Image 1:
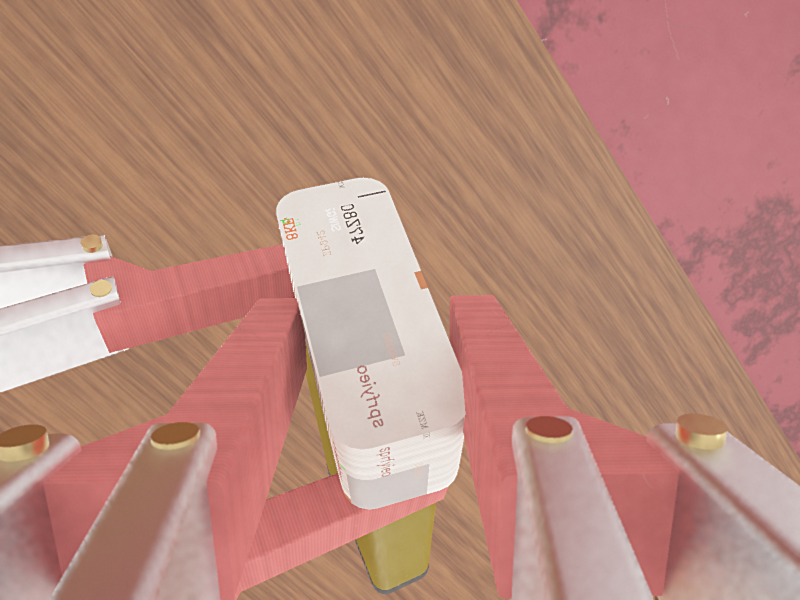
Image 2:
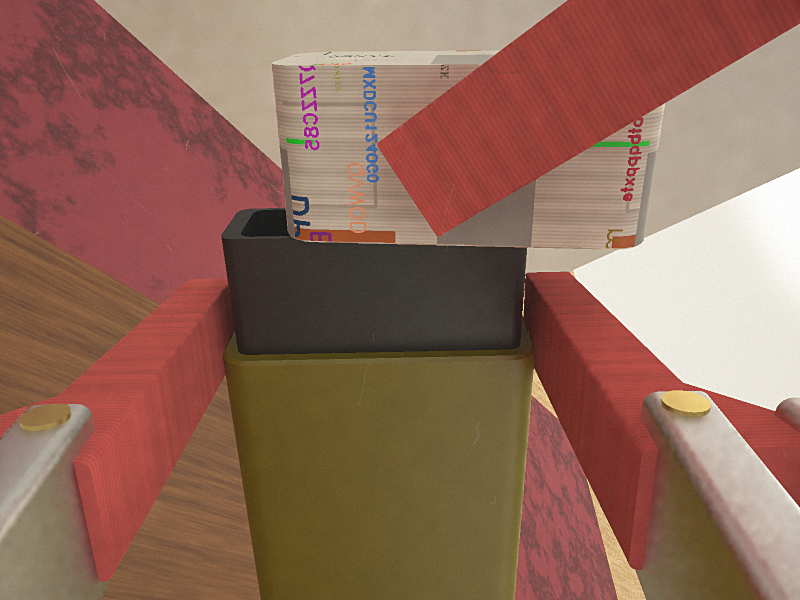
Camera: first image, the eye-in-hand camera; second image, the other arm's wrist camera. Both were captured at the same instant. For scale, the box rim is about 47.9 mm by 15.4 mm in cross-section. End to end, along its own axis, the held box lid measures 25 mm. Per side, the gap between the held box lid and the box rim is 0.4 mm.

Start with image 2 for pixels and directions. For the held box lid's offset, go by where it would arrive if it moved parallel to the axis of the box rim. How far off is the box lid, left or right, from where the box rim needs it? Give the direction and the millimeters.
13.9 mm right

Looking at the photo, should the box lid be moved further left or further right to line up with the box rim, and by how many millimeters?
Further left, 13.9 mm

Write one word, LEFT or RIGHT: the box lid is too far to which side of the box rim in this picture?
RIGHT

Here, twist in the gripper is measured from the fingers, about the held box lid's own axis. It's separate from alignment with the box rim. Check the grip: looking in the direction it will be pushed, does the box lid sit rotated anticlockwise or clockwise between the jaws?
It sits rotated anticlockwise between the jaws.

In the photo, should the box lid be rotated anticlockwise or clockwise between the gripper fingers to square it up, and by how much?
It should be rotated 15° clockwise between the fingers.

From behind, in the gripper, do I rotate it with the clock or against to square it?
with

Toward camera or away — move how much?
2.3 mm away from the camera.

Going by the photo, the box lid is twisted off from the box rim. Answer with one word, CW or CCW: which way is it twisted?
CW
